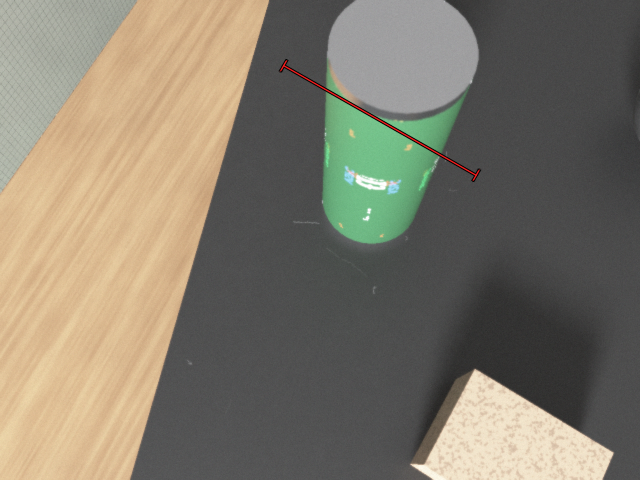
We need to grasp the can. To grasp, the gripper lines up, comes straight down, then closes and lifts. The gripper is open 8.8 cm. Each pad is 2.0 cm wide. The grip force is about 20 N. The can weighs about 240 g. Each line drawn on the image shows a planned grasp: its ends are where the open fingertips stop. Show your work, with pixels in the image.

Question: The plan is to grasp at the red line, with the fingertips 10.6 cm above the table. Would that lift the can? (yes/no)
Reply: Open fingertips: (283, 65) and (476, 175)
Way in: clear.
The fingers overlap it by 2.8 cm from their tips.
Width at the pads: 5.2 cm
Once gripped, the pads press on it about 10° from head-on.
Weight: about 240 g
Center of mass: (382, 143), 1.4 cm horizontally from the middle of where it's gripped
The pads can hold that.
Answer: yes
